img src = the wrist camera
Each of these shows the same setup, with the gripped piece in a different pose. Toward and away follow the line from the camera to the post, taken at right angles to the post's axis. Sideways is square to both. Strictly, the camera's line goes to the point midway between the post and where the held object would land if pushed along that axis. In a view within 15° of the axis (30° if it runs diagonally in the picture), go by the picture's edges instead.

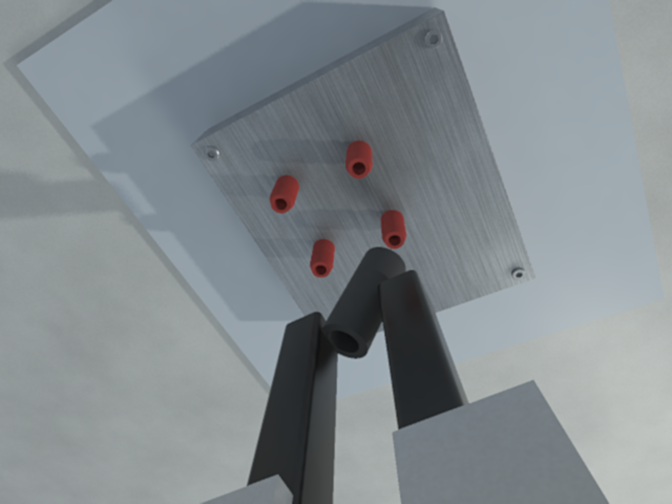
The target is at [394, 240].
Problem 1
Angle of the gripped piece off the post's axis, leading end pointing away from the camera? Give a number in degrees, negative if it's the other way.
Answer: -10
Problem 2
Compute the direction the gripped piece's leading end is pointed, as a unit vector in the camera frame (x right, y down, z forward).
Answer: [0.41, -0.63, 0.66]
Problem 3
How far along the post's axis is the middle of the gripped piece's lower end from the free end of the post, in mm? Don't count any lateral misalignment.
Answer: 12 mm

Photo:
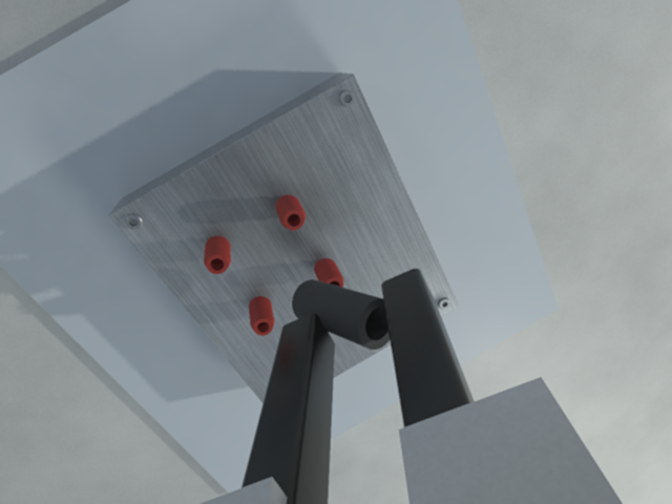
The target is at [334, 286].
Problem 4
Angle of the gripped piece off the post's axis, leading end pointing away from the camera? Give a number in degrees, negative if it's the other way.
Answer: +3
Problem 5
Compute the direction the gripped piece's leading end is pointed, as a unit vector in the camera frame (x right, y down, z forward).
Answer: [-0.61, -0.11, 0.79]
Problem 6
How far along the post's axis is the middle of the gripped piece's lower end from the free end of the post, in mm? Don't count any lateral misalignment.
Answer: 8 mm

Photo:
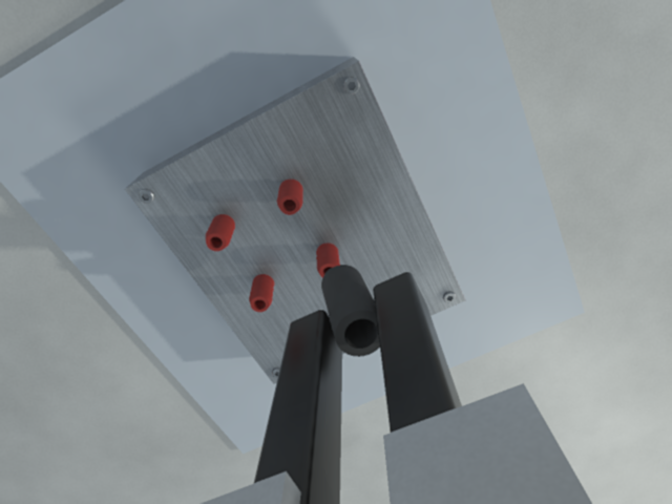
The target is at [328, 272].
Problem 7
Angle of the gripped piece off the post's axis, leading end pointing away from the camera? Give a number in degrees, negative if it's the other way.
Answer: +6
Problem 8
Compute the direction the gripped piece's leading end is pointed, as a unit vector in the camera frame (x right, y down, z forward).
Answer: [-0.14, -0.34, 0.93]
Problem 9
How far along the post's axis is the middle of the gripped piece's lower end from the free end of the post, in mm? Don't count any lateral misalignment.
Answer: 10 mm

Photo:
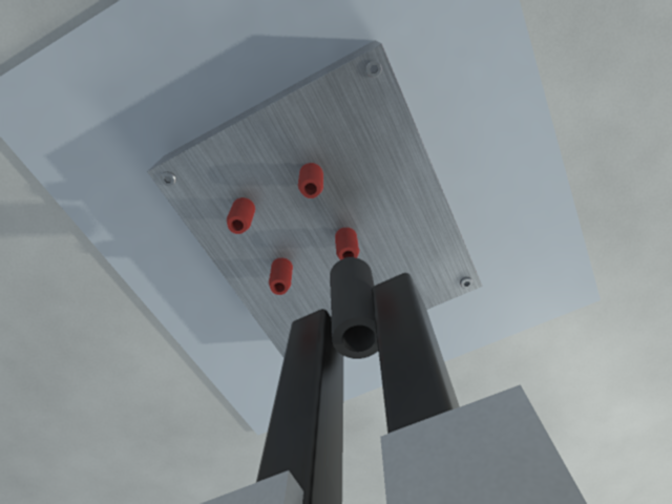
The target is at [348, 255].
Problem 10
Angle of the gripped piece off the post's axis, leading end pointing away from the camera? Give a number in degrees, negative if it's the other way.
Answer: 0
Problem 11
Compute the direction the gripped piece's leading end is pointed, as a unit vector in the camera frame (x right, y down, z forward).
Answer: [-0.04, -0.47, 0.88]
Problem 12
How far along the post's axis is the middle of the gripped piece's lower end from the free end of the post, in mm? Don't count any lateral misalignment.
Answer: 14 mm

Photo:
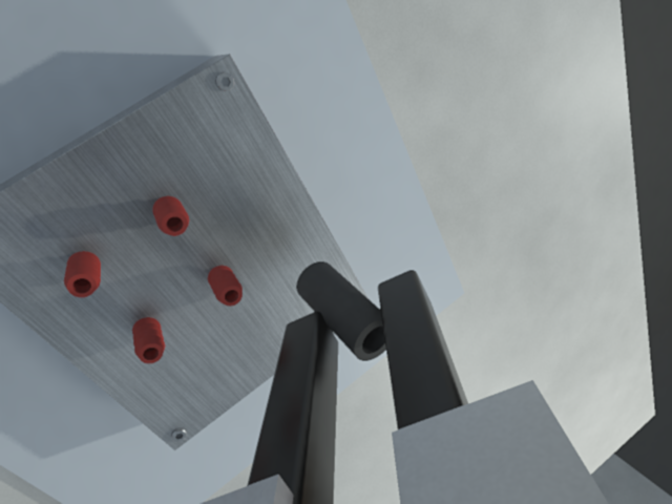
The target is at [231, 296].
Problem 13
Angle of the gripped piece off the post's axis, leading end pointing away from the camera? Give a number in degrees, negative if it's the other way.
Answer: -11
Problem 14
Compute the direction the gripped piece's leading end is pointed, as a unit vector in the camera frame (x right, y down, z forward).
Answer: [-0.53, -0.45, 0.72]
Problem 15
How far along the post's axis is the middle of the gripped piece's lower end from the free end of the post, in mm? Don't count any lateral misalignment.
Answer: 2 mm

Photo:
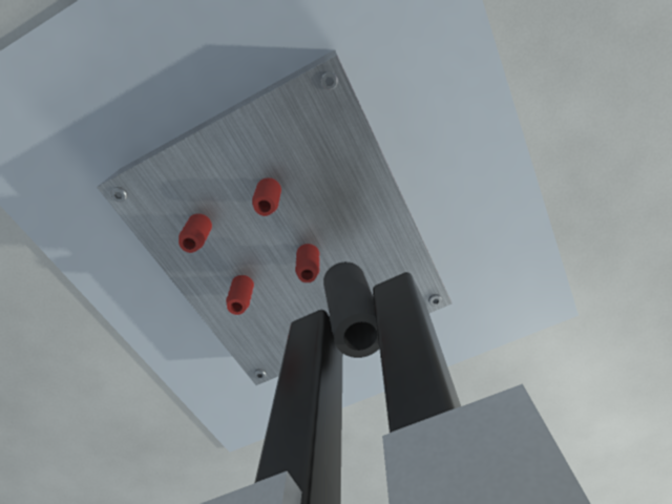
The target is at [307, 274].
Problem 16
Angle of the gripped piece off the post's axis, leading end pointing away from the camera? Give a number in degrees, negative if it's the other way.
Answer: +4
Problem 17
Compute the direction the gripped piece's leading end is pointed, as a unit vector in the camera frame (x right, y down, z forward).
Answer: [-0.11, -0.39, 0.91]
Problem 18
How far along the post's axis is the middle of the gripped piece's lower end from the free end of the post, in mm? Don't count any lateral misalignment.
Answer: 5 mm

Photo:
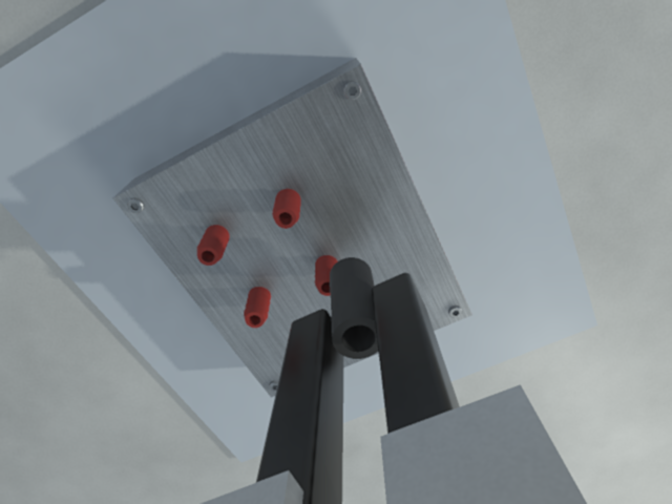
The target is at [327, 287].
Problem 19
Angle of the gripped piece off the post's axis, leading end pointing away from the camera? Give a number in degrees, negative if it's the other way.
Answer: 0
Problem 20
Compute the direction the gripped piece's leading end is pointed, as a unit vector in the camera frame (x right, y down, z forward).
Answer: [-0.04, -0.47, 0.88]
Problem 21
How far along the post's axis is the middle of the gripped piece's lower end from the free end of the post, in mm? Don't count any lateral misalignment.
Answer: 0 mm

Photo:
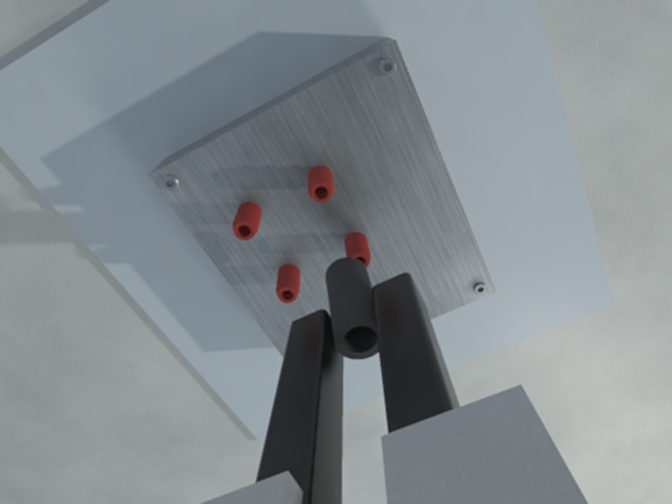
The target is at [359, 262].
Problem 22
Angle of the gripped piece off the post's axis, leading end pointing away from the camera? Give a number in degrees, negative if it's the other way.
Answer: -1
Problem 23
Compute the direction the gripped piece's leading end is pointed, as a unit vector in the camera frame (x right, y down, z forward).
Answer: [-0.09, -0.48, 0.87]
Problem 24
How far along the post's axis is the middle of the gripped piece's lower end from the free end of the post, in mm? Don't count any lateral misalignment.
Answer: 7 mm
